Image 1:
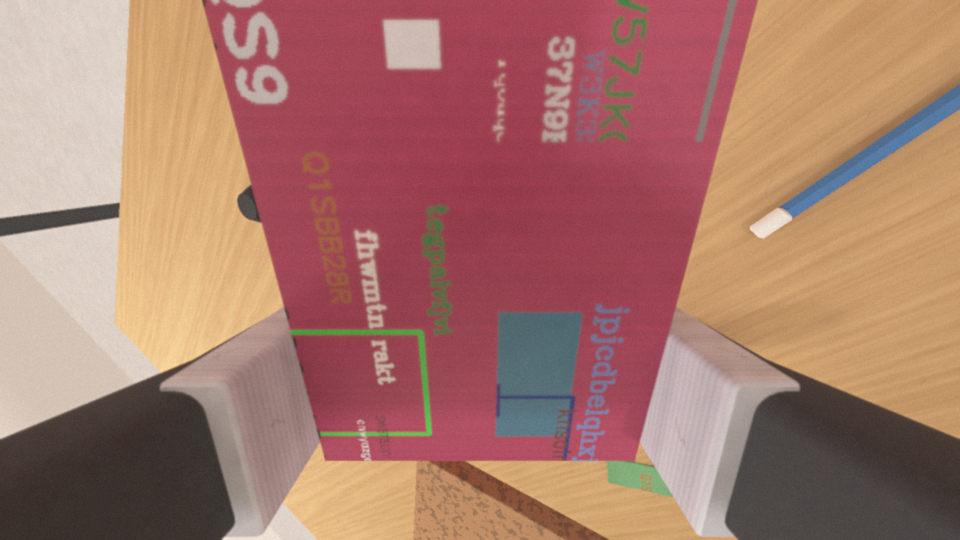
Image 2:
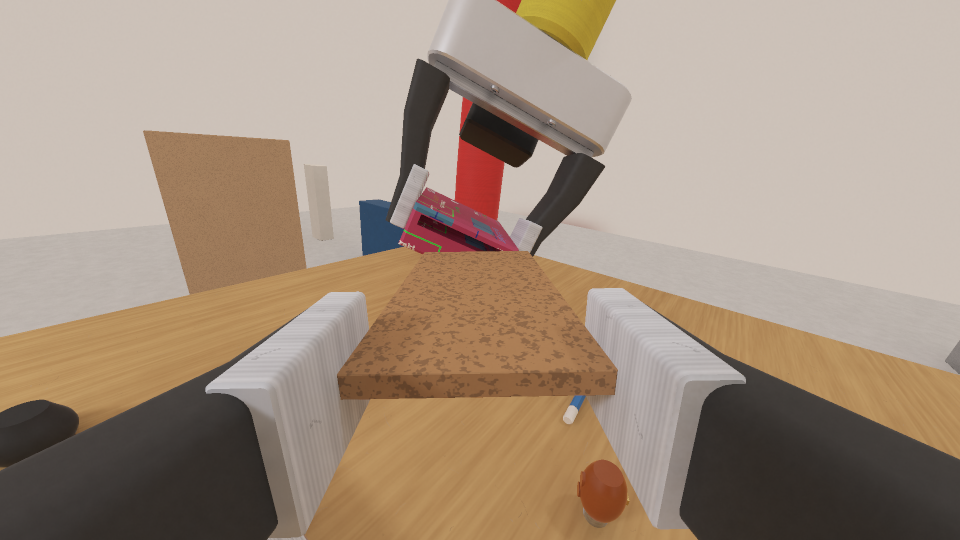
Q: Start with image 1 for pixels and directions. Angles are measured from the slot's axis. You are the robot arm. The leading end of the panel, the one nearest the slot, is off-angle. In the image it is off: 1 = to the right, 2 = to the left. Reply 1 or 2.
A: 1
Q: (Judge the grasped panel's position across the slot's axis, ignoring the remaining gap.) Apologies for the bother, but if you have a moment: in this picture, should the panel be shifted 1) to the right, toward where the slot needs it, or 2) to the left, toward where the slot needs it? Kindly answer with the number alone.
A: 2
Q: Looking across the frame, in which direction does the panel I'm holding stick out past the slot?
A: To the right.
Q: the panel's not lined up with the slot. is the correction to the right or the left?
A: to the left
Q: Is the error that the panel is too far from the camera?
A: Yes
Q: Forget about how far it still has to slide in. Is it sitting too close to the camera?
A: No
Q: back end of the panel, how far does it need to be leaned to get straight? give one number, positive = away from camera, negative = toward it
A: +3°
